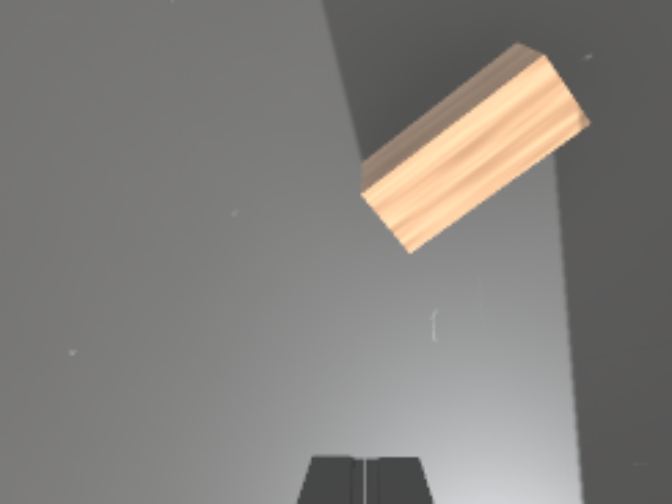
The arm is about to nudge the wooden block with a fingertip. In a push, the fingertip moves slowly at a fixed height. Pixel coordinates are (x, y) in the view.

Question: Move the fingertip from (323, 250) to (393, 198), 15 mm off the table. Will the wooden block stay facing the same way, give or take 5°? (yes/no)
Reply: yes
